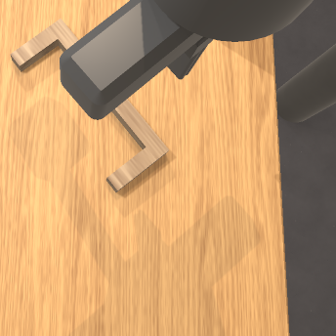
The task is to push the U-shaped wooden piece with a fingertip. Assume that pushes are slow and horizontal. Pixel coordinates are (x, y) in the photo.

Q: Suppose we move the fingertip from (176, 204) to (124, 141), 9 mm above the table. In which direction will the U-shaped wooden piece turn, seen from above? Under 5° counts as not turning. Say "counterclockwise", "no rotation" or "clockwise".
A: no rotation
